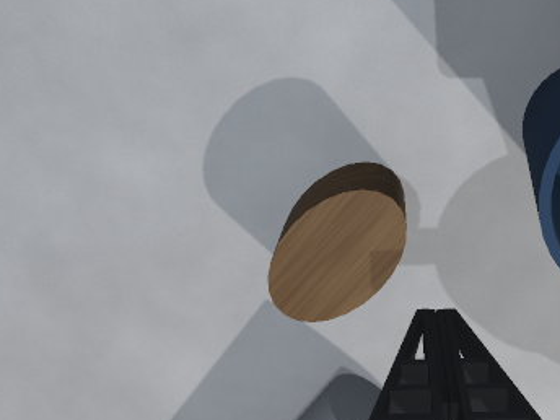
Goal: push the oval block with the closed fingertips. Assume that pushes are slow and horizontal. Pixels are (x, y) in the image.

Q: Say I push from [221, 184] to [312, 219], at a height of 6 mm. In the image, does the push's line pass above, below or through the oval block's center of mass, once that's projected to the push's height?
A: Through it

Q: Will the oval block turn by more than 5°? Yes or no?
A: No
